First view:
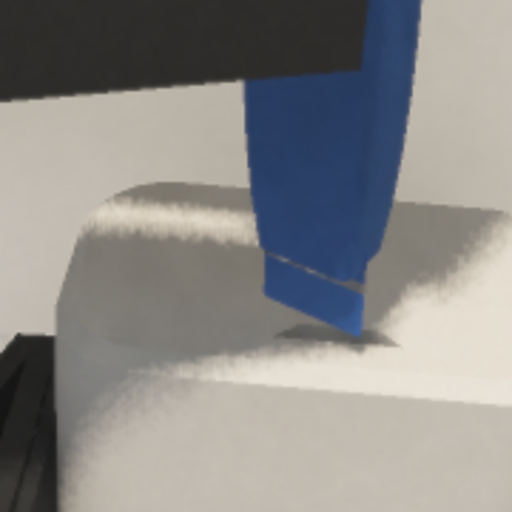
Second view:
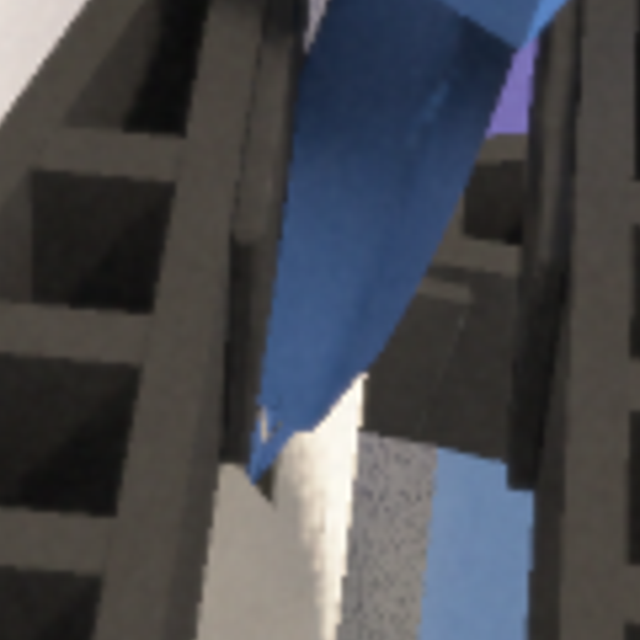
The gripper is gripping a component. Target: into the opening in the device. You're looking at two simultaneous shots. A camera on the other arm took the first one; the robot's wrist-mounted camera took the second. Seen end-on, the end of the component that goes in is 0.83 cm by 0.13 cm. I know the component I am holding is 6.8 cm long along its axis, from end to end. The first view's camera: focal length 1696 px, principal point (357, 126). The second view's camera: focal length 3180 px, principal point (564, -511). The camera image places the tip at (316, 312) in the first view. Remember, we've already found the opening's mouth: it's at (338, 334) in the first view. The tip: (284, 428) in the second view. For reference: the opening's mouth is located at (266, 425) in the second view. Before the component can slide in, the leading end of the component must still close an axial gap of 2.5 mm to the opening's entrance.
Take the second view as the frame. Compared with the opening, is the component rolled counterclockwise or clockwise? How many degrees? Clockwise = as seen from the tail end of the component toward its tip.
clockwise, 28°
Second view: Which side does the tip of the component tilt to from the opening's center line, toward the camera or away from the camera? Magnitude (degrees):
away, 1°
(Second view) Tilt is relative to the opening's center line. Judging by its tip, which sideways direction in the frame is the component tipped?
Left
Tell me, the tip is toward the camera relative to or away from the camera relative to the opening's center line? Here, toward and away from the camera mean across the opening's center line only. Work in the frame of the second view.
toward
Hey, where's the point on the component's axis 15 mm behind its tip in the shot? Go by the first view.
(324, 145)
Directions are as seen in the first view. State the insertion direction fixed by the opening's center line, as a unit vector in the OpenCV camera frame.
[-0.08, 0.86, 0.50]
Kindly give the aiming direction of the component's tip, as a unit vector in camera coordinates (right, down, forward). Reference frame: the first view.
[-0.05, 0.82, 0.58]
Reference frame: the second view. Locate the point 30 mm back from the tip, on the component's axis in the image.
(409, 65)
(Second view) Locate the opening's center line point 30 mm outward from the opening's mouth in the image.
(333, 48)
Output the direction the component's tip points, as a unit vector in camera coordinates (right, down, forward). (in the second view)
[-0.25, 0.74, 0.63]
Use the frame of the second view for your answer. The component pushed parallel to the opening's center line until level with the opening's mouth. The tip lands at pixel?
(279, 456)
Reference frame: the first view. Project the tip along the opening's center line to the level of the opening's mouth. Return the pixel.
(313, 340)
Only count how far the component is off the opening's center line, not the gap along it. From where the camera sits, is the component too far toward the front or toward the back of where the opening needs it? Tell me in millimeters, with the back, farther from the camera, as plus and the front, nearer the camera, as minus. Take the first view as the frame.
-1 mm
